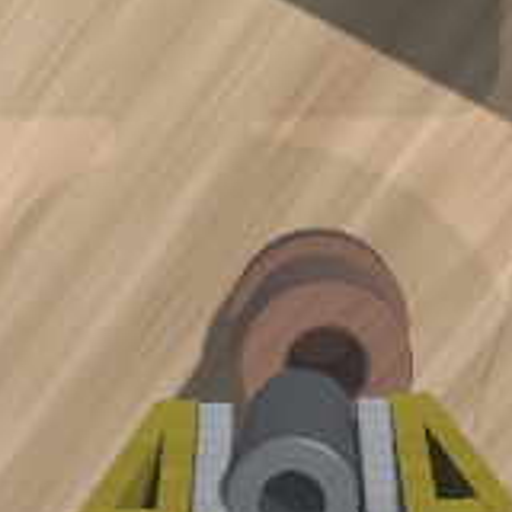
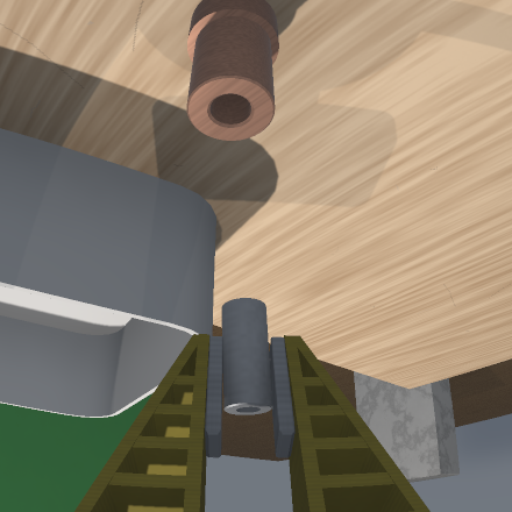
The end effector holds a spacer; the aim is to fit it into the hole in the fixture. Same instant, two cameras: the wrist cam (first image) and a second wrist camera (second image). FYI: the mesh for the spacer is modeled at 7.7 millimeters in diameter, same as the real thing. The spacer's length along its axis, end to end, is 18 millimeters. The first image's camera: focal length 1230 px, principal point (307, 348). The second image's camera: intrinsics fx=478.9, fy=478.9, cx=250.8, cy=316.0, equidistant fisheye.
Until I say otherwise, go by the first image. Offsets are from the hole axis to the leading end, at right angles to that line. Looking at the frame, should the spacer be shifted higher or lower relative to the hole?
Lower
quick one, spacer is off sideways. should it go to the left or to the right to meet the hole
to the right
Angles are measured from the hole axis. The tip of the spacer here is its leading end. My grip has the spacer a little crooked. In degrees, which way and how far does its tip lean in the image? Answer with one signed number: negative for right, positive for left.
-2.3°
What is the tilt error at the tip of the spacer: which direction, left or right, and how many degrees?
Right, 2.3°
